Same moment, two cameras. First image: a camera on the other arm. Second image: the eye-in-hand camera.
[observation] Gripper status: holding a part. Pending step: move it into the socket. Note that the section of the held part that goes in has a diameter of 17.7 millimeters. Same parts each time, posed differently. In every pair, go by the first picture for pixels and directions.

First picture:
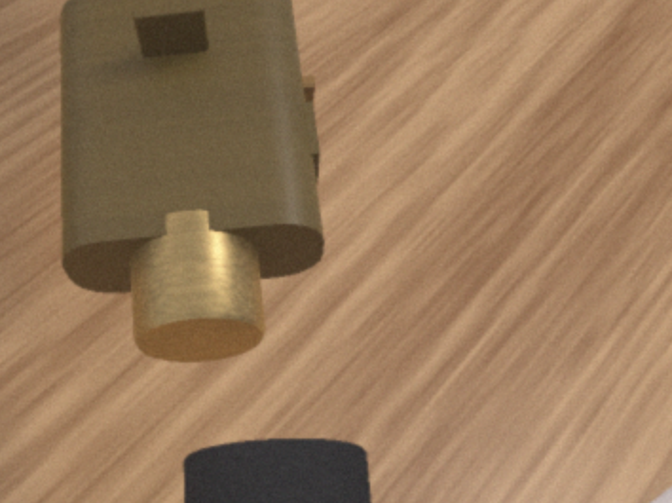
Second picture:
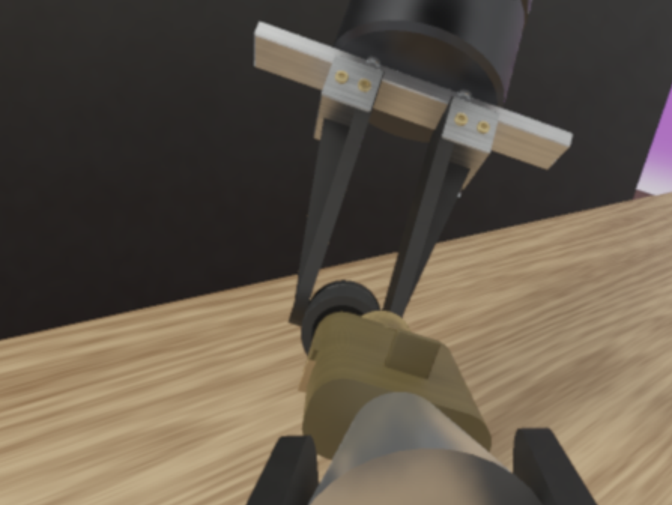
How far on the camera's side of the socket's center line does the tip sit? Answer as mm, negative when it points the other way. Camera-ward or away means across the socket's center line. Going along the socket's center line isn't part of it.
5.3
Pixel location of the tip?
(200, 341)

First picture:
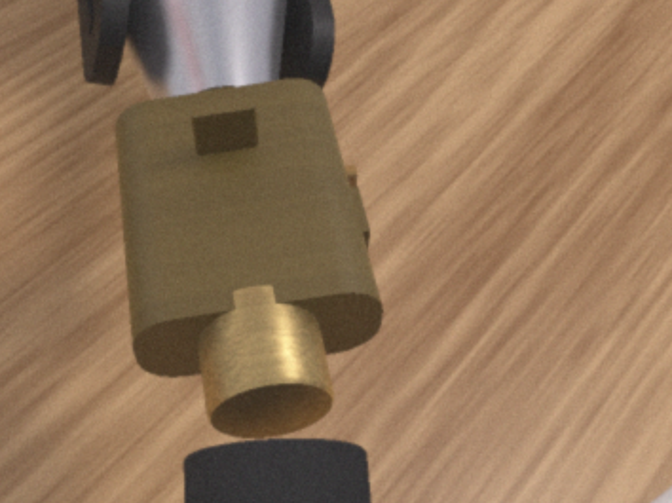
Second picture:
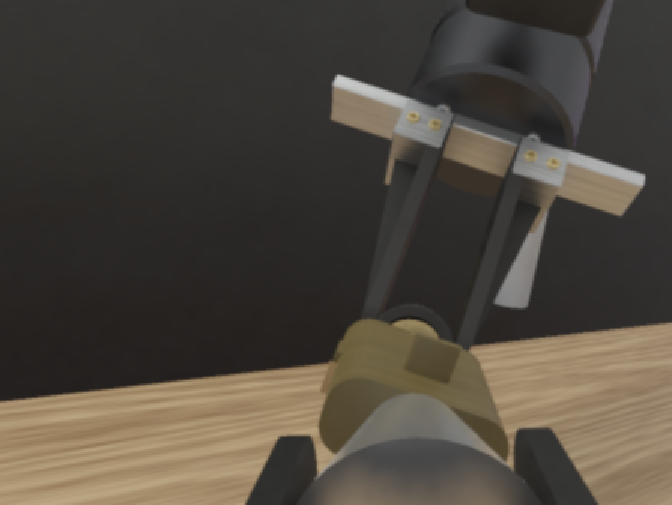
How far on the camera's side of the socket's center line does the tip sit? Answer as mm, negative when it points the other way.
-0.1
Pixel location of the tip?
(271, 412)

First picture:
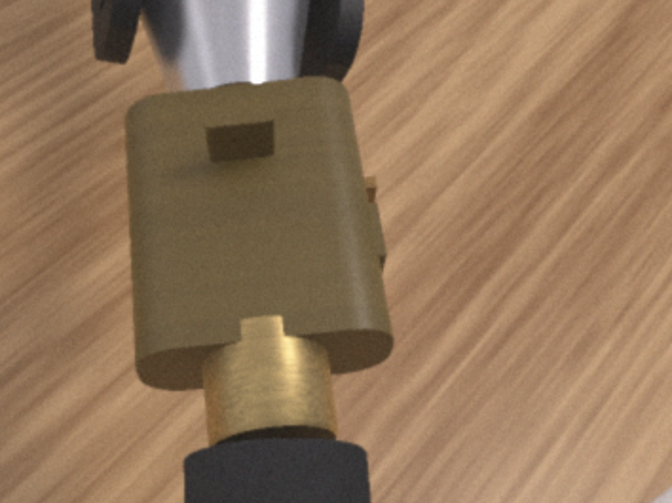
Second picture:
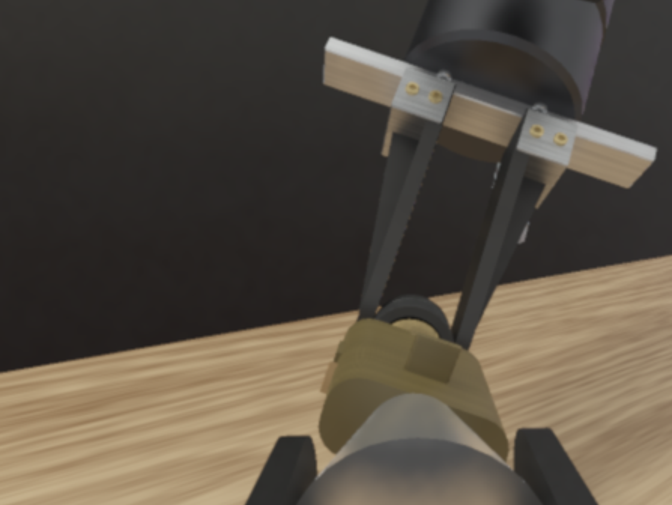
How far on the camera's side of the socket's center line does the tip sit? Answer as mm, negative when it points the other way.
0.0
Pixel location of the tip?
(274, 444)

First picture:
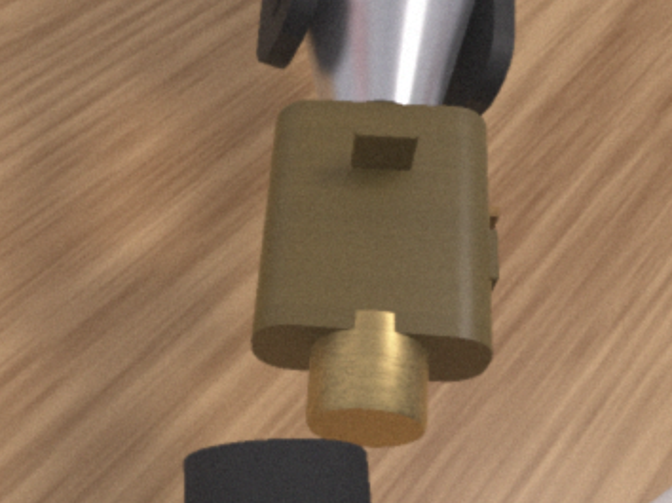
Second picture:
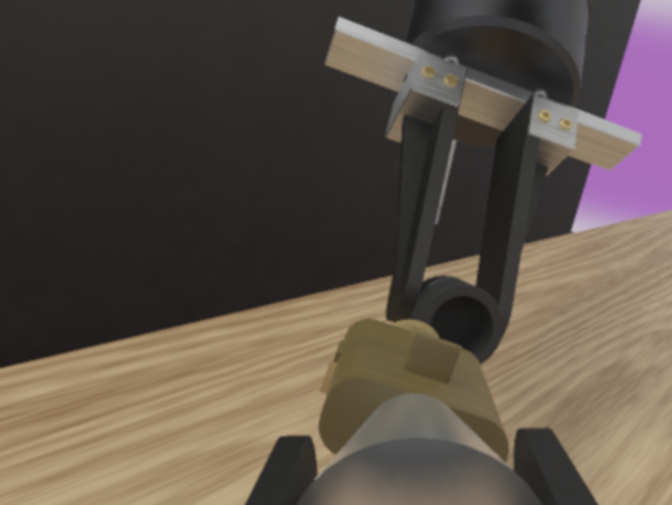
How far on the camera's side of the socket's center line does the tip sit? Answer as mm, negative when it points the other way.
-10.3
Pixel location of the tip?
(365, 429)
